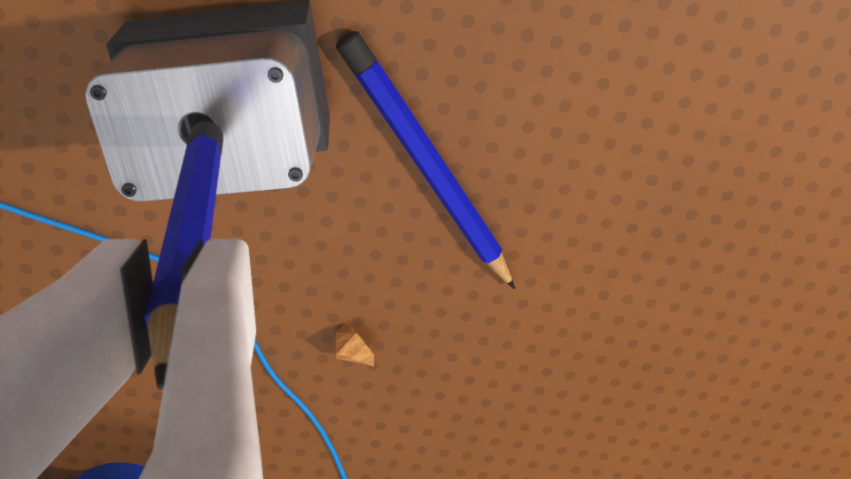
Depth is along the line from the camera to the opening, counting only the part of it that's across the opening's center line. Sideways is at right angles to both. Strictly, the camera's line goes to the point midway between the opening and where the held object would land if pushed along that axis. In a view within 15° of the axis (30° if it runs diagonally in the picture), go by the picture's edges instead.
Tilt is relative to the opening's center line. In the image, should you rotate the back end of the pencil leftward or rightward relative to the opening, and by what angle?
Leftward, 6°
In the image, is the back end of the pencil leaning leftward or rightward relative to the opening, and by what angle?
Rightward, 6°
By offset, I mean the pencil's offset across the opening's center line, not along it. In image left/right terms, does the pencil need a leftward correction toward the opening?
Yes
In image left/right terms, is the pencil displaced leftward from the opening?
No
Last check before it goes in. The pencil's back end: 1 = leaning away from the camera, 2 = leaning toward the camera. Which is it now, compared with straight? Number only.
2
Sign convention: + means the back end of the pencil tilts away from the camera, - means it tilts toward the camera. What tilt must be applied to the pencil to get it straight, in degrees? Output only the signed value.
+9
